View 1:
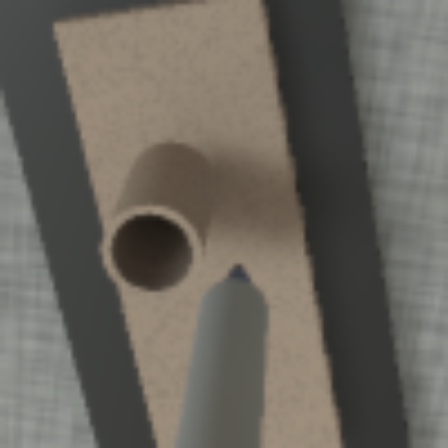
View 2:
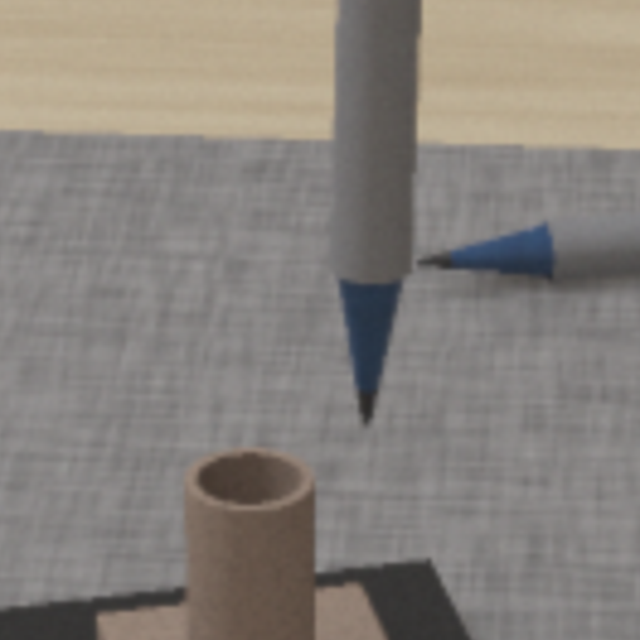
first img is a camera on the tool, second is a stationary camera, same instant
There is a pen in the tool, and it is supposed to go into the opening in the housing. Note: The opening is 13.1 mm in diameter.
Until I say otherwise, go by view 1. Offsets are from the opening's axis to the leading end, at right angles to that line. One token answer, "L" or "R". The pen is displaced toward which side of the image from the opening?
R
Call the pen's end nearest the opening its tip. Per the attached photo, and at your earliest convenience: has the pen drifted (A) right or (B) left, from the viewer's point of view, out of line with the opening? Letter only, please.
A
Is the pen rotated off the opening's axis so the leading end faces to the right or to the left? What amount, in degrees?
Left, 1°
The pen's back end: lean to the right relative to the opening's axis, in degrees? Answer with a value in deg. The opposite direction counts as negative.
1
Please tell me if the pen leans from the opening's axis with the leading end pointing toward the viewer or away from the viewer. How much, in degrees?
Away, 3°
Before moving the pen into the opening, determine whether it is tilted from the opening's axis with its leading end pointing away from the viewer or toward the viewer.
Away
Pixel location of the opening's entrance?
(151, 252)
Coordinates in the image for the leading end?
(239, 266)
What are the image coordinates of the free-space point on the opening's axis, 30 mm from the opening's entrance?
(129, 324)
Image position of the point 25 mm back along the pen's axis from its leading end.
(233, 320)
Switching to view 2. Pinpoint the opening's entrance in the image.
(249, 478)
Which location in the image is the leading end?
(366, 425)
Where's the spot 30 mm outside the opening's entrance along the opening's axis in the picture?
(247, 262)
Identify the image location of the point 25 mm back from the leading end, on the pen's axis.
(371, 239)
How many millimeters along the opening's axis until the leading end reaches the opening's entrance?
6.8 mm
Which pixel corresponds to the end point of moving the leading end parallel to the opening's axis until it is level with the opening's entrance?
(365, 473)
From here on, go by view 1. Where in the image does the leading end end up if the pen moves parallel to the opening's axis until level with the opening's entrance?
(241, 251)
